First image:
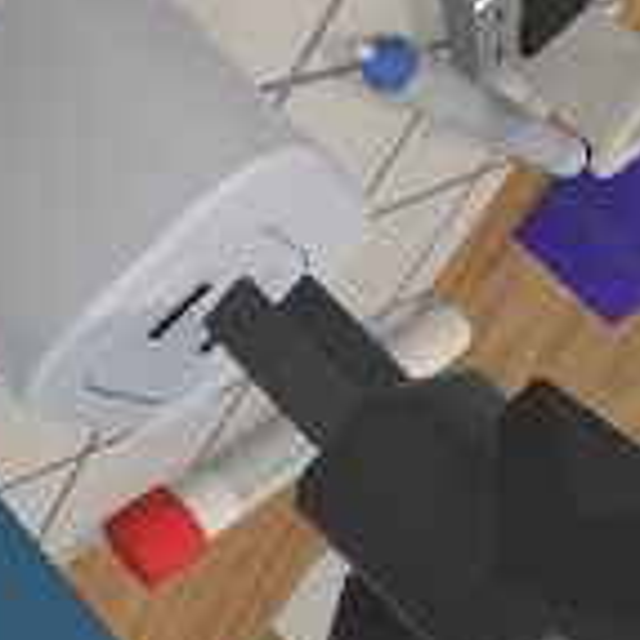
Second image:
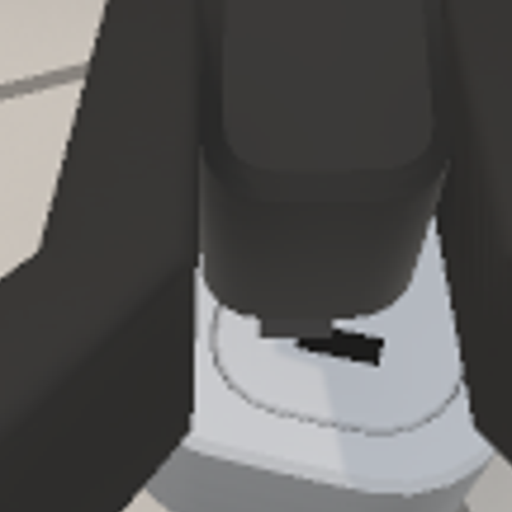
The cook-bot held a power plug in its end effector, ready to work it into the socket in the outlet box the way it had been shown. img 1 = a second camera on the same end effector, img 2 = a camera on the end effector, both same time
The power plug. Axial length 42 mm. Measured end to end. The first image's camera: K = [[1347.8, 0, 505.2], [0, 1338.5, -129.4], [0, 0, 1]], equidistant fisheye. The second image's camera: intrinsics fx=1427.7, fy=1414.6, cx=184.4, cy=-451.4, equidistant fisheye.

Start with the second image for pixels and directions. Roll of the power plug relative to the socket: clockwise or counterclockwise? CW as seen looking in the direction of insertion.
counterclockwise
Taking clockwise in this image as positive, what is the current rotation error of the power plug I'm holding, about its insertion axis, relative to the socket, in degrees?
-15.1°
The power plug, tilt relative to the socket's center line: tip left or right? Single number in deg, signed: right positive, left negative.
0.0
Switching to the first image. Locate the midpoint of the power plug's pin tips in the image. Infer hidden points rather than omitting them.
(256, 295)
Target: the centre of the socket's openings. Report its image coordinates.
(203, 320)
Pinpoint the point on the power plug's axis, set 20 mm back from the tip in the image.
(397, 442)
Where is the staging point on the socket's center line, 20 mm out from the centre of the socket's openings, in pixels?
(340, 467)
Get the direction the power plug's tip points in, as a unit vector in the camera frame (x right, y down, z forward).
[-0.70, -0.58, 0.41]
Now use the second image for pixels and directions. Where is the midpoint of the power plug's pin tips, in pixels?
(293, 268)
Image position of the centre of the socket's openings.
(355, 283)
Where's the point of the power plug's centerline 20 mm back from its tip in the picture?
(306, 175)
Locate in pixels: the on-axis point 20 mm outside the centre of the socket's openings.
(377, 191)
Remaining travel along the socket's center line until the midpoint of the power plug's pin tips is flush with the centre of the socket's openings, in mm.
2.3 mm
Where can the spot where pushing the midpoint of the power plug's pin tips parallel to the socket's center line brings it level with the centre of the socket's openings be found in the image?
(292, 278)
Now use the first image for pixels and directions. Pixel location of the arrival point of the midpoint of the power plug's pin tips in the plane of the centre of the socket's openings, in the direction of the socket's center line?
(241, 279)
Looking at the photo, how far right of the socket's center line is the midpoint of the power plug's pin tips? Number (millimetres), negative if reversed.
+5.5
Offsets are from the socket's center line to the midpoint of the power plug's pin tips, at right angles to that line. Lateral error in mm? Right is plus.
5.5 mm
